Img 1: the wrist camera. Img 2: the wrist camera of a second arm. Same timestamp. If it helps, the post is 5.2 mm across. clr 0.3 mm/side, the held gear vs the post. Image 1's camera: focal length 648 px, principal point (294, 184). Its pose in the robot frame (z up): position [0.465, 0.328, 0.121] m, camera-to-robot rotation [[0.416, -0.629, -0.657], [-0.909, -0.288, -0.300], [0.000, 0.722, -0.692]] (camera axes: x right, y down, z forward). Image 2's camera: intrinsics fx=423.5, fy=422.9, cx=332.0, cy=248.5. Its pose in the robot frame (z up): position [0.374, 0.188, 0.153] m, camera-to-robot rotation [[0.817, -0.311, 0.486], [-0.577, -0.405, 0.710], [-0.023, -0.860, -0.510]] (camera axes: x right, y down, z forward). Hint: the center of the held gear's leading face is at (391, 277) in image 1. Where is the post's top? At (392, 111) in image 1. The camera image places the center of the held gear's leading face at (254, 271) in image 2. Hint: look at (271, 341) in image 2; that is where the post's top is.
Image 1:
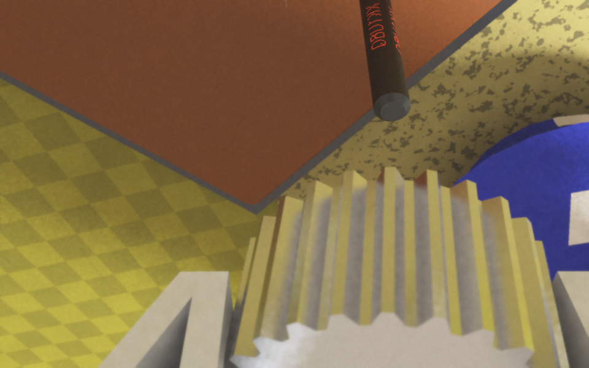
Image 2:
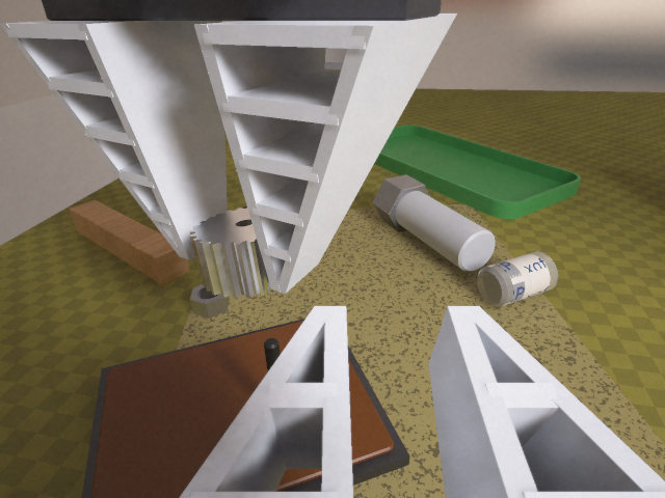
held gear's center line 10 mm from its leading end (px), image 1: (390, 357)
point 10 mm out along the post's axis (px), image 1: (400, 161)
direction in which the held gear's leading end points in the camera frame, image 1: [0.12, -0.68, 0.73]
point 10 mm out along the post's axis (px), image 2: (268, 319)
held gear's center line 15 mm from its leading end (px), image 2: (245, 227)
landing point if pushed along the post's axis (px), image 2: (263, 338)
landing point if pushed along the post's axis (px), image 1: (370, 111)
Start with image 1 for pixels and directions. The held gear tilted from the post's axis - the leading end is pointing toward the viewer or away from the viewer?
away
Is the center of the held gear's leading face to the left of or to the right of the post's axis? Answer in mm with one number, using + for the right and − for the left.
-3.0
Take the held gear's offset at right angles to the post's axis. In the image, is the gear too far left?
Yes
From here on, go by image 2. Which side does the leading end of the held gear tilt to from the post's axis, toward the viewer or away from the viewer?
toward
